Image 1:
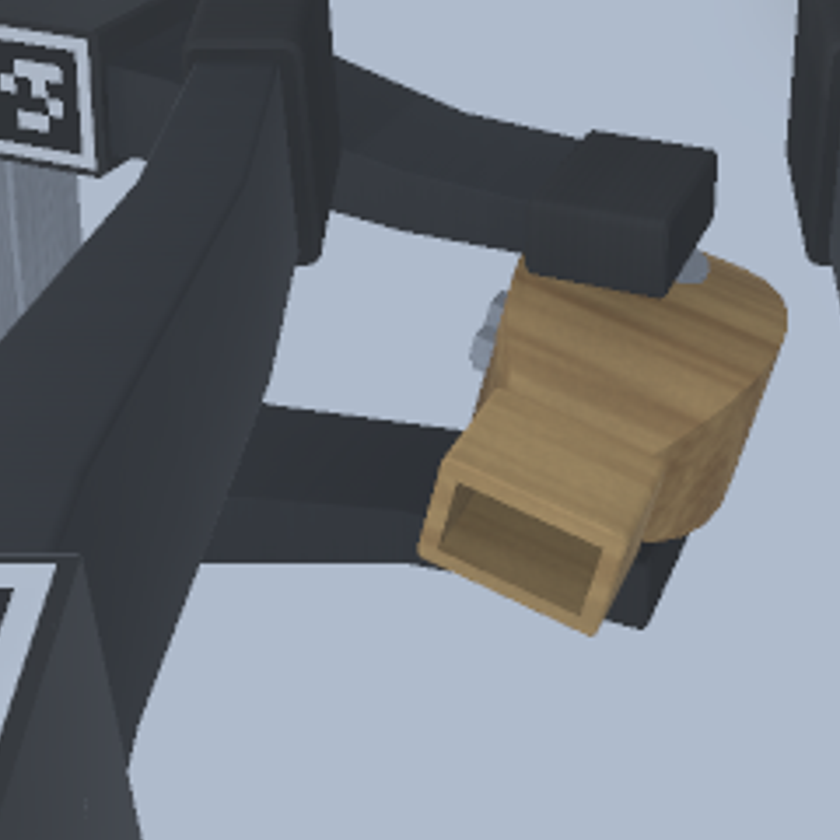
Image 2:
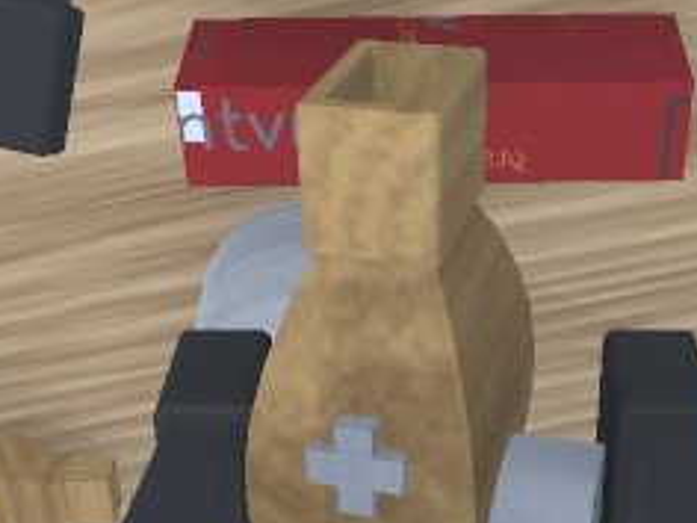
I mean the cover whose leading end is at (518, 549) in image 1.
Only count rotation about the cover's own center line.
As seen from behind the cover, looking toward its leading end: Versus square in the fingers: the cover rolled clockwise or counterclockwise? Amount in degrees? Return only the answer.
Counterclockwise, 13.5°
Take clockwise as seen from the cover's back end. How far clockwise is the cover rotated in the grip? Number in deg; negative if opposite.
-13.5
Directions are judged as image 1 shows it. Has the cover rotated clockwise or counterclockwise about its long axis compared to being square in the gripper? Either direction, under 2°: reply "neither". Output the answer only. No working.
Clockwise
